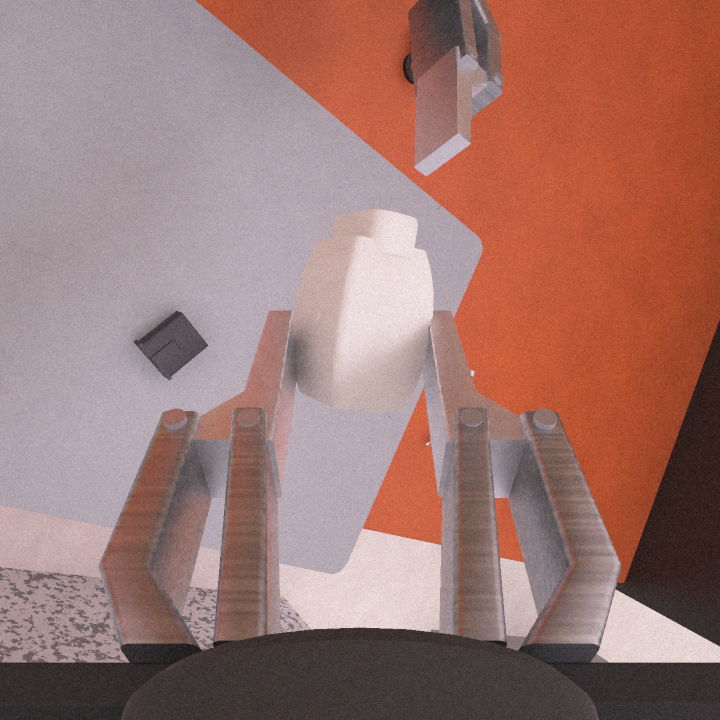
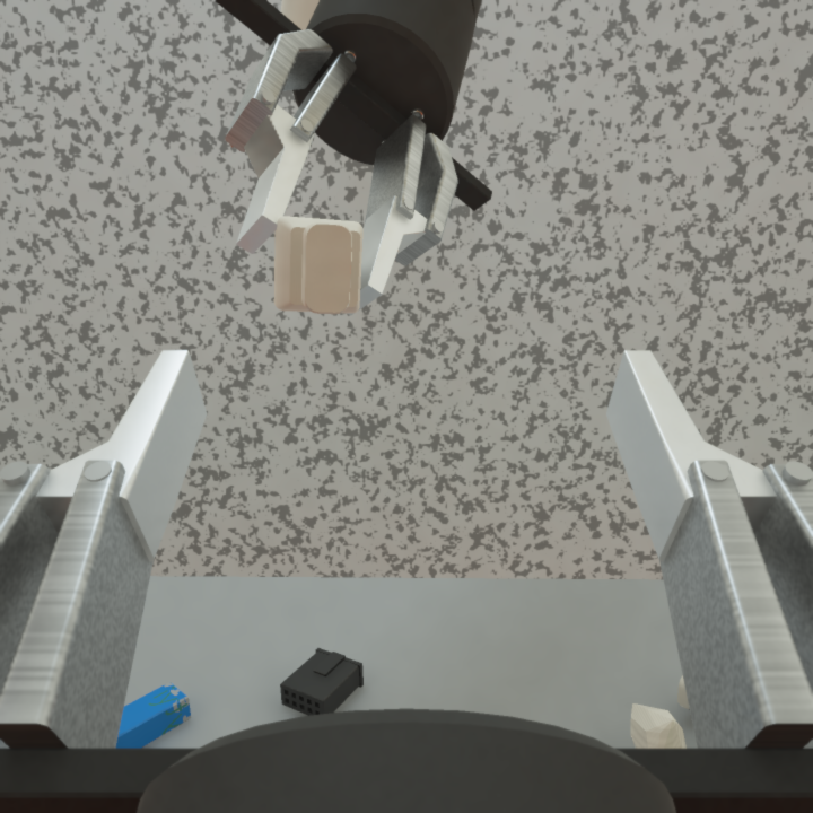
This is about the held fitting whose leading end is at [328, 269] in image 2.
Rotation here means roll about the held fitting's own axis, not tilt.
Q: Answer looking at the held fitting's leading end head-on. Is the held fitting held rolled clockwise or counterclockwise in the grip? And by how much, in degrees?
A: counterclockwise, 29°
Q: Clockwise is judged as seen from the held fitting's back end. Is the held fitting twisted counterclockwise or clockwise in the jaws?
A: clockwise
